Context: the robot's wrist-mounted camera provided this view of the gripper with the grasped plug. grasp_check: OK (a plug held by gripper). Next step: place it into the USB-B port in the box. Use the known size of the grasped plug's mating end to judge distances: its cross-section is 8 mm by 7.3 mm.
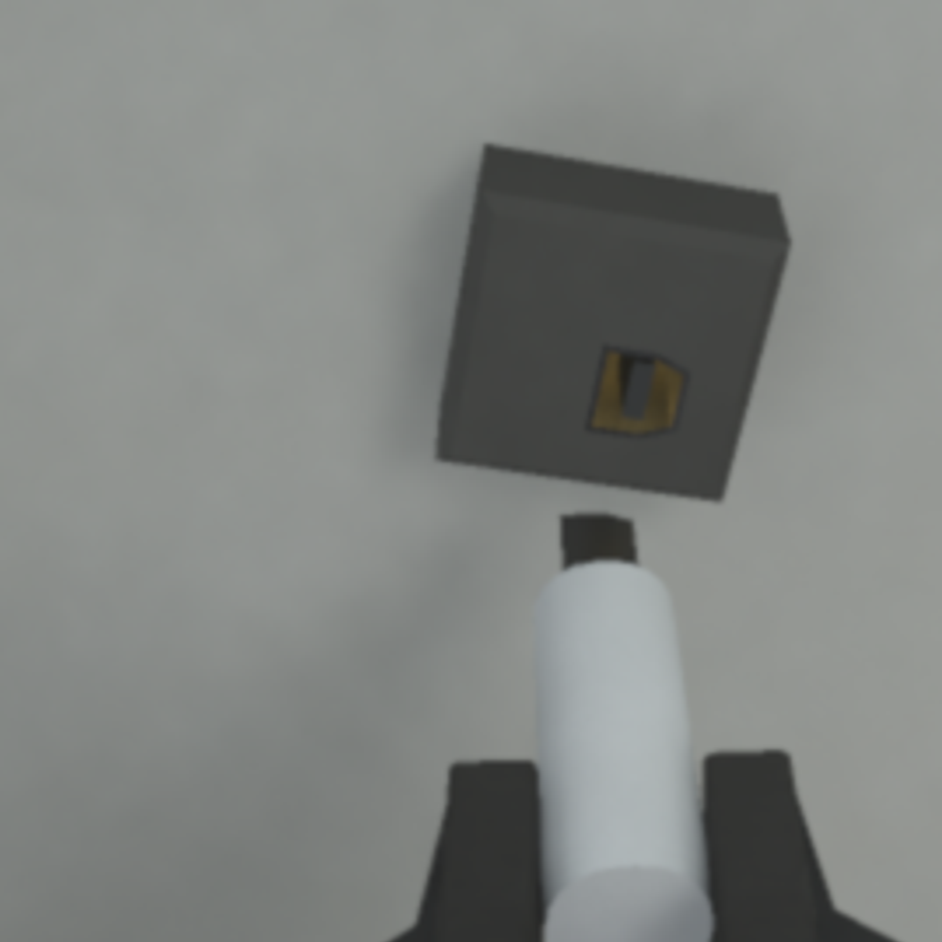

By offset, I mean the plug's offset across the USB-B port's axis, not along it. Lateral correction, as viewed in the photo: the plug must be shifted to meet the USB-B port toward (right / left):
Right

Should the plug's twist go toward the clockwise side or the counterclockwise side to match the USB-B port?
clockwise

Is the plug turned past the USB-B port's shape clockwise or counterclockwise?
counterclockwise

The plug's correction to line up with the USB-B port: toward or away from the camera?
Toward

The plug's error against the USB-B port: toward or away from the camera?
Away

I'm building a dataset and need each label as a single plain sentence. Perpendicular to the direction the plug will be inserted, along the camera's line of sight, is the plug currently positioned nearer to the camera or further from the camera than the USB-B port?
It is positioned further from the camera.
